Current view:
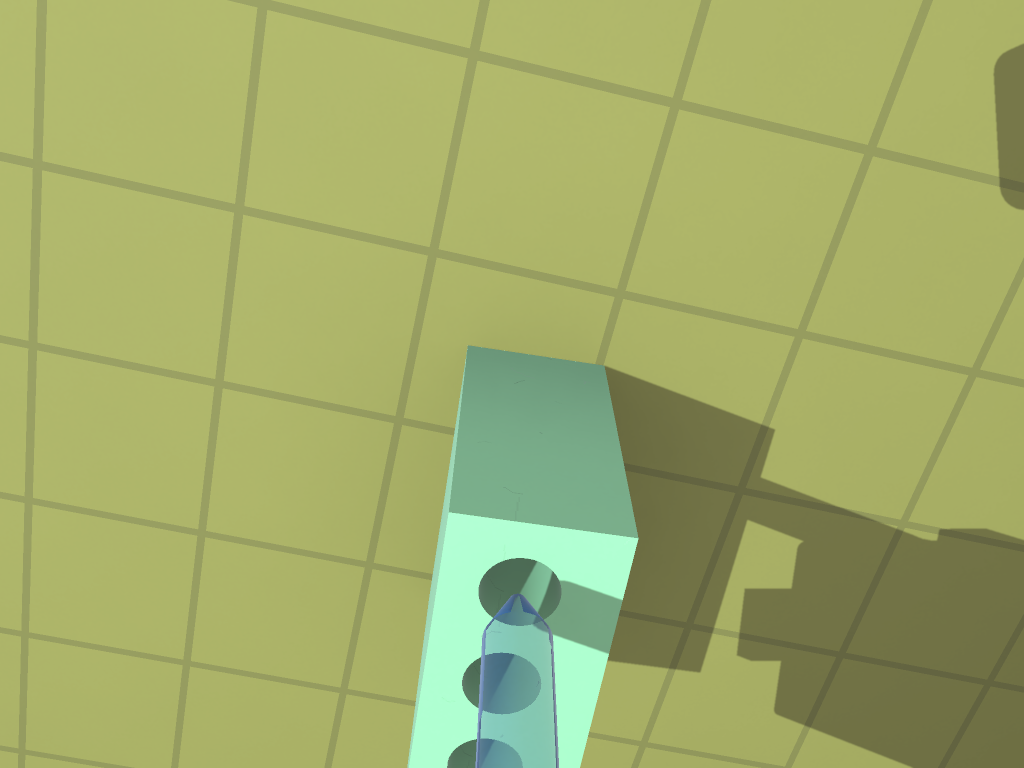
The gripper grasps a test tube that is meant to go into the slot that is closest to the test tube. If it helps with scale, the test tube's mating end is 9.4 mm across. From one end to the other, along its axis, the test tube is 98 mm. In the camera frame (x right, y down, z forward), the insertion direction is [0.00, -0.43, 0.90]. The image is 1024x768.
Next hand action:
It's lined up and straight, so slide it straight in.

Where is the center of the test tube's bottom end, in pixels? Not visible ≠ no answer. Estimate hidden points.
(517, 600)

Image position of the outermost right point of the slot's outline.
(561, 592)

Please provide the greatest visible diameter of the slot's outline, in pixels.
83

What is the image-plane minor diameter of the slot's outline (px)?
68

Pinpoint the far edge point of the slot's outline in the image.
(520, 625)

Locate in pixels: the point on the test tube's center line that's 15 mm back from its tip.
(517, 674)

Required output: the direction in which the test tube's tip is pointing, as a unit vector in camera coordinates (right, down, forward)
[0.00, -0.43, 0.90]

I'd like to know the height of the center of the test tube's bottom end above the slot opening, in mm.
2

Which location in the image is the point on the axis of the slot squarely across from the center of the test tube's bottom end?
(519, 599)

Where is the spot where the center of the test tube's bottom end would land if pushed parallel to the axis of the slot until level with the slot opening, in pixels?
(517, 593)

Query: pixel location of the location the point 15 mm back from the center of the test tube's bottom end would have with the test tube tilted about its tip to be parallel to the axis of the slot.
(517, 674)
